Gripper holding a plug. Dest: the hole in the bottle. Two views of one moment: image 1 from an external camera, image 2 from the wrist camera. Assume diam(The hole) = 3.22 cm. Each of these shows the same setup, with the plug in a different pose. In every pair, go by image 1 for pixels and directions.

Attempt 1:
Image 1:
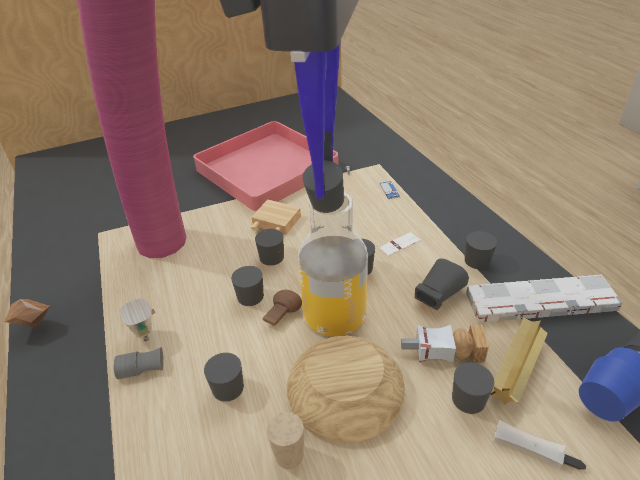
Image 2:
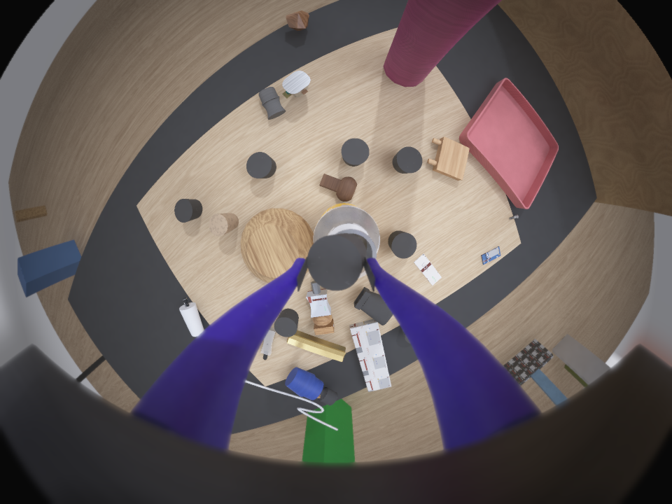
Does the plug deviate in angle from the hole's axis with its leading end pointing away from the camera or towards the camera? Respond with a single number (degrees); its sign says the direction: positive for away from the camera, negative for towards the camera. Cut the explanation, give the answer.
15.4

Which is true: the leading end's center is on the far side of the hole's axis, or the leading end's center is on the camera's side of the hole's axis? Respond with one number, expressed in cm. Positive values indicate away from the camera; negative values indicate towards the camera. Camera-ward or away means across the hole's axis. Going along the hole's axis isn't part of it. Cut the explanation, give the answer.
-0.29

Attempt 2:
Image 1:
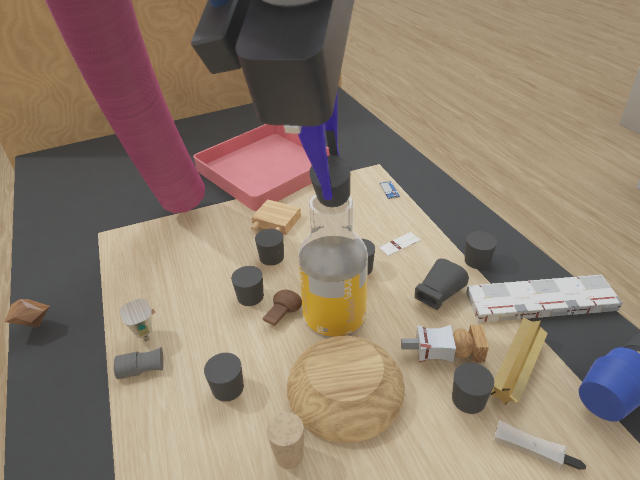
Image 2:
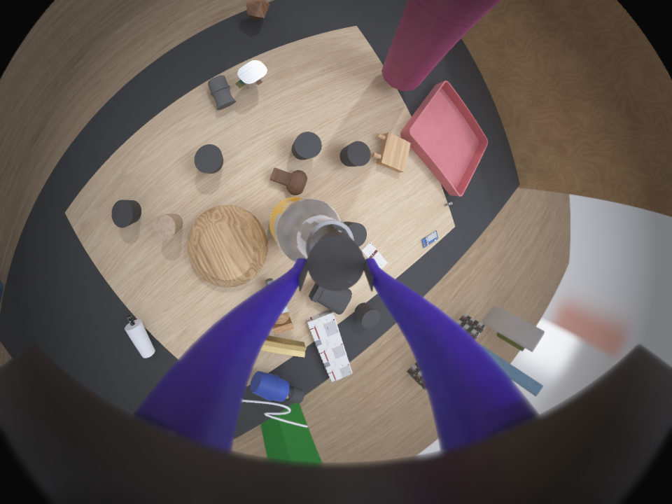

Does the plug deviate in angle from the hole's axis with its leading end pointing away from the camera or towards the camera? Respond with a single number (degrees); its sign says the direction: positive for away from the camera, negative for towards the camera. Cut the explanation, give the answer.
20.3

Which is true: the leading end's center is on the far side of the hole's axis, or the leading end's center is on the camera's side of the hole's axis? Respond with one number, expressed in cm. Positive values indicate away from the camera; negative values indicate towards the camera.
-0.01

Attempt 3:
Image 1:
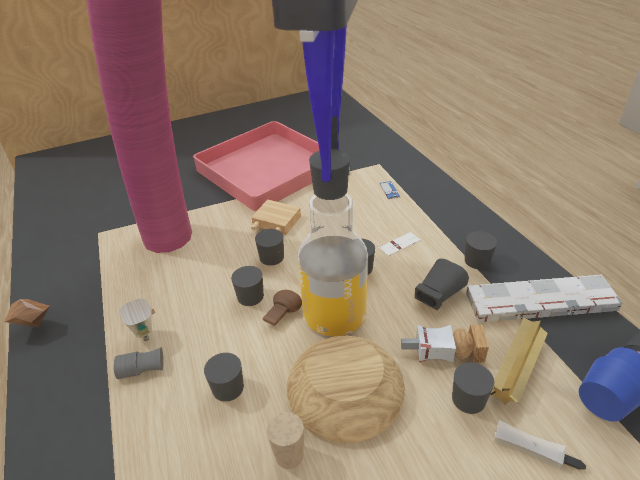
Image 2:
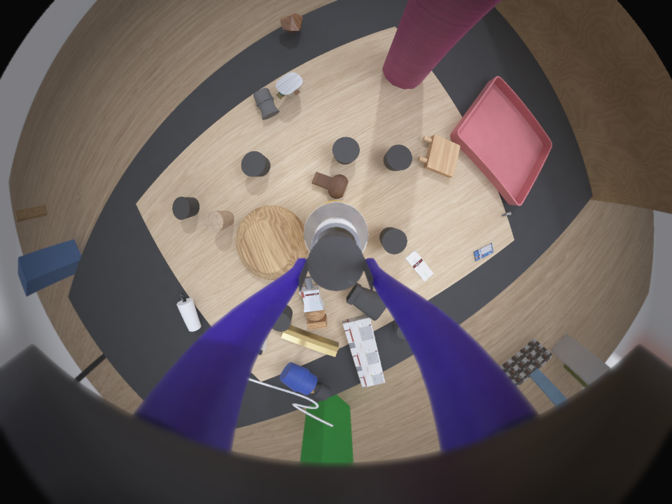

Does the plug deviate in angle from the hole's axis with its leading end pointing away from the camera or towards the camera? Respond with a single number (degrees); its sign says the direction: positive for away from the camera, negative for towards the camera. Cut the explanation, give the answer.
0.0

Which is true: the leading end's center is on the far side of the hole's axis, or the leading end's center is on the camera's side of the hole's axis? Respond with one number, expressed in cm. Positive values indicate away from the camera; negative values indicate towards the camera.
0.00
